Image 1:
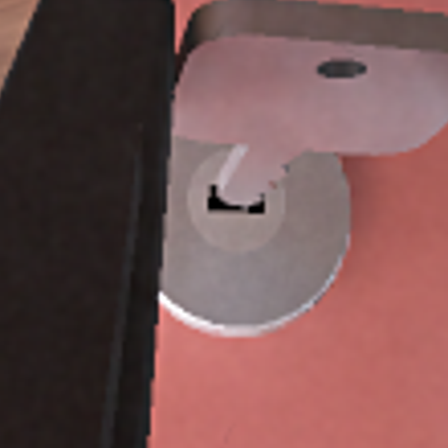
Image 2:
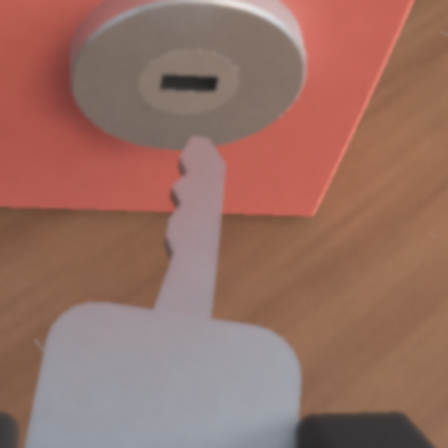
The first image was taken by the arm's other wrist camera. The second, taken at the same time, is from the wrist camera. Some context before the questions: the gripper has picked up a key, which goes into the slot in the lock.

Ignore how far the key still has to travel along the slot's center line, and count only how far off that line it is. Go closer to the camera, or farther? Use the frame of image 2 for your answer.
Farther.

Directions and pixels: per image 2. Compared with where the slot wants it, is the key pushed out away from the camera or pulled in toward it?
Pulled in

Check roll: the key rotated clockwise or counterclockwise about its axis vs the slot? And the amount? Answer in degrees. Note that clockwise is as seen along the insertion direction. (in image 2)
1° counterclockwise

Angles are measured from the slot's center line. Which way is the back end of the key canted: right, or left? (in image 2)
It's canted left.

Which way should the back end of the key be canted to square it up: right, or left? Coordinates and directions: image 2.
It should be canted right.

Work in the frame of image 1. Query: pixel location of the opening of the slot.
(236, 199)

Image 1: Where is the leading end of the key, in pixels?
(239, 195)

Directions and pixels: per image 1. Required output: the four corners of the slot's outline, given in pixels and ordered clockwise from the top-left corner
(209, 184), (264, 187), (264, 213), (208, 210)

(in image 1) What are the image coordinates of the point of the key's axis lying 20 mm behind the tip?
(279, 138)

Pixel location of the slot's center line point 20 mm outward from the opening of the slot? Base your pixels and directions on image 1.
(243, 146)

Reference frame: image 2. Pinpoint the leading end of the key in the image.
(199, 143)

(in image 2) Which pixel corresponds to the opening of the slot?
(189, 83)

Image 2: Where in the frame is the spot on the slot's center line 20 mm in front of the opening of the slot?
(201, 226)

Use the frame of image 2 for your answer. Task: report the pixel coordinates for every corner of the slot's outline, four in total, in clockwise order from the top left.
(162, 73), (219, 76), (215, 92), (159, 89)

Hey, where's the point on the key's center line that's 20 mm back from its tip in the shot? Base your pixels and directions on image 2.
(180, 303)

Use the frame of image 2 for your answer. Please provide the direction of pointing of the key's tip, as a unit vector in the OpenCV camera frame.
[0.19, -0.84, 0.52]

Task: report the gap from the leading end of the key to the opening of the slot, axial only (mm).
11

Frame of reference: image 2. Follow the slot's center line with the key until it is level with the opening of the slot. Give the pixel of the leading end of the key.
(192, 69)

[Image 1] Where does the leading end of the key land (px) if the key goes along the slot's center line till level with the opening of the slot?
(236, 220)
